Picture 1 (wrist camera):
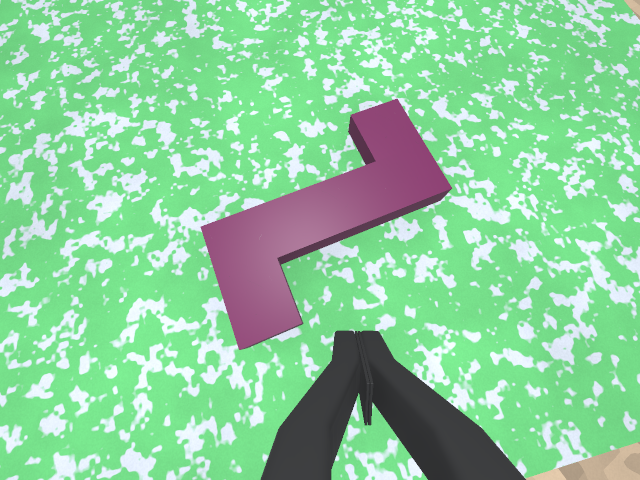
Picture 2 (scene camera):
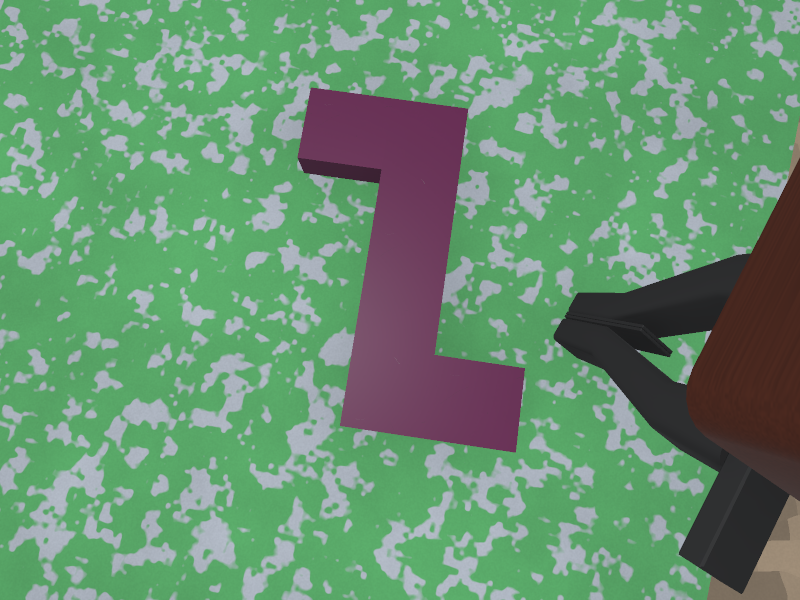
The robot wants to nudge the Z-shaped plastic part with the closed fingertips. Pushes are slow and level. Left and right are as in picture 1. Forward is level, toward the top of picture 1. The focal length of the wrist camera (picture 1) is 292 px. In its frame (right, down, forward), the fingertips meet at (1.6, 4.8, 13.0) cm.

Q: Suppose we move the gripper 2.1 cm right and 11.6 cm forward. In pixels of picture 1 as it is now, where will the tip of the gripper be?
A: (385, 128)

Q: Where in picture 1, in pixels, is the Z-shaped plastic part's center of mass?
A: (328, 212)

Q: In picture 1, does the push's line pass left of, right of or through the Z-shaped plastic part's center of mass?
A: Right of it

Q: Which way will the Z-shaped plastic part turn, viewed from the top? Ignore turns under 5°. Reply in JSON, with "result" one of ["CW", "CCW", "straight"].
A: {"result": "CCW"}

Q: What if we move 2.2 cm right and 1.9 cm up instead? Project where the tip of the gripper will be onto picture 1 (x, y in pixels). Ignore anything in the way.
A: (420, 349)

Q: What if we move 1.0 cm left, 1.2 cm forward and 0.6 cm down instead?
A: (333, 319)

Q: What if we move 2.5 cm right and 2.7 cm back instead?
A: (418, 415)

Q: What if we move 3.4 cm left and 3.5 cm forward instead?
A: (282, 269)

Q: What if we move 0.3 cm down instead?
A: (356, 347)

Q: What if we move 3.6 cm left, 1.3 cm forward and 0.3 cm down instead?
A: (278, 317)
